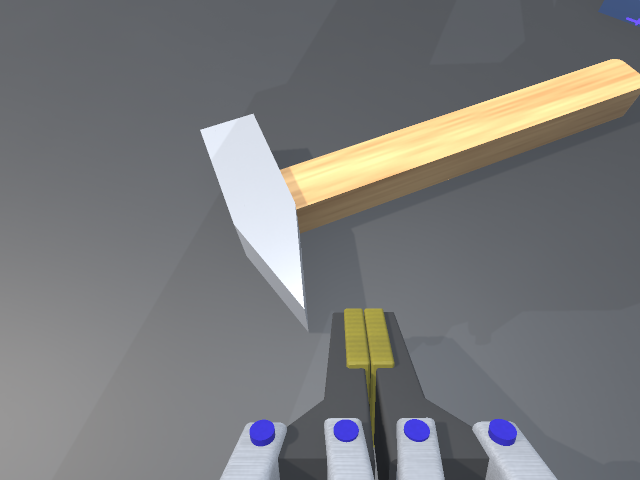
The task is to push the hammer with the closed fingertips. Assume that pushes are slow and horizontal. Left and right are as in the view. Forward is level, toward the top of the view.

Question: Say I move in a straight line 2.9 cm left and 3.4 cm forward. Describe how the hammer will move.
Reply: It slides, and turns clockwise by about 25° (seen from above).

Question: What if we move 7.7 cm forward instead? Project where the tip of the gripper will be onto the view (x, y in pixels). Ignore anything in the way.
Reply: (352, 147)
